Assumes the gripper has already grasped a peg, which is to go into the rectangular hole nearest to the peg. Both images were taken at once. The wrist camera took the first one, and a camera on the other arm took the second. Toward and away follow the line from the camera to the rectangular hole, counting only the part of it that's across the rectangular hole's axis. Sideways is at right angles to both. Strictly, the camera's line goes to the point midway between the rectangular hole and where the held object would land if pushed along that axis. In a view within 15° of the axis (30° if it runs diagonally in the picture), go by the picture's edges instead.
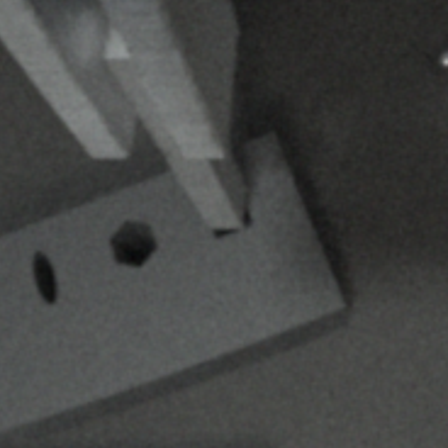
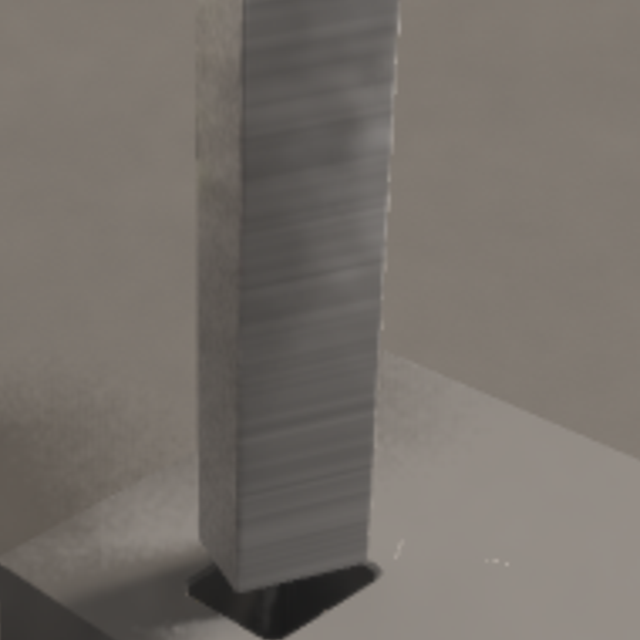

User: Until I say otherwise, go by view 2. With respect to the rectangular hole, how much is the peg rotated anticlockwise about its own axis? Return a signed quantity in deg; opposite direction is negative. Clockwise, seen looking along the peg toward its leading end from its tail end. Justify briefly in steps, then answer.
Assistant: Across its leading end, its midline runs from [216, 564] to [346, 533]
Matched to the rectangular hole, that would run from [232, 578] to [329, 520]
So it's rolled about 23° clockwise
So: -23
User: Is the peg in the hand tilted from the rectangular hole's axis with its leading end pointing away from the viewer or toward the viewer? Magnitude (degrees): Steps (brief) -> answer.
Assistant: Leading end at [282, 548]
30 mm back along its center line: [291, 185]
If it were straight, that would be at [291, 185]
The difference has a component of 0.1 px away from the viewer
At about 6.25 px/mm, that's 0.1 / 6.25 = 0.0 mm
Its tail end leans asin(0.0 / 30) = 0° that way
So: 0 degrees
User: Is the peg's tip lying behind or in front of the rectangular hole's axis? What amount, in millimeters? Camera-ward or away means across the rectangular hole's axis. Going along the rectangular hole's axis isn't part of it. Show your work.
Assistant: View 2: leading end at [282, 548], rectangular hole at [282, 579]
View 1: leading end at [227, 206], rectangular hole at [225, 208]
Let g be the gap along the axis, d the offset away from view 2's camera, and s the offset to the right in view 2
s ≈ -0.1 mm
In view 2 it looks 2.3 mm out along the axis: 0.8 g + 0.6 d = 2.3
In view 1 it looks 0.0 mm out along the axis: 0.35 g - 0.78 d - 0.52 s = 0.0
Solving: g = 2.1 mm, d = 1.0 mm
So: Behind, 1.0 mm
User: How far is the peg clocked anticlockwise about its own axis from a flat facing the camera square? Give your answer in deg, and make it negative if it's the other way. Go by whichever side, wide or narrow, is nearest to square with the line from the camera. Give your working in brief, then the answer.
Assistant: Across its leading end, its midline runs from [216, 564] to [346, 533]
Square to the camera, that would run from [211, 546] to [354, 551]
So it's rolled about 25° anticlockwise
So: +25
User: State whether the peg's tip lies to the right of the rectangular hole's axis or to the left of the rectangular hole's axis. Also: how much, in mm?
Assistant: Left, 0.1 mm
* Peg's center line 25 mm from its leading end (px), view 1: [207, 168]
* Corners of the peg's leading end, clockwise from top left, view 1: [213, 185], [245, 185], [243, 229], [210, 228]
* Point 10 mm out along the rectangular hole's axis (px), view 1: [218, 194]
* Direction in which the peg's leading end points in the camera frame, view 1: [-0.01, 0.40, 0.92]
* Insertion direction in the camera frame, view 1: [0.00, 0.40, 0.92]
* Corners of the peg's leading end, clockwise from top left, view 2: [196, 536], [324, 506], [370, 561], [237, 593]
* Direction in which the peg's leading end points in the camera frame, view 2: [0.08, 0.84, 0.53]
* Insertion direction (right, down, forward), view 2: [0.08, 0.84, 0.53]
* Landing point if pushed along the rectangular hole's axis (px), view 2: [281, 571]
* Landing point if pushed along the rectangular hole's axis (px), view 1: [229, 209]
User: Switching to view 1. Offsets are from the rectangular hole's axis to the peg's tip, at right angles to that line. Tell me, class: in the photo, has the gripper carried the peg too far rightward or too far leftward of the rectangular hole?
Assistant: It has carried it too far rightward.
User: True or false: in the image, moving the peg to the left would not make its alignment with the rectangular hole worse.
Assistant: True
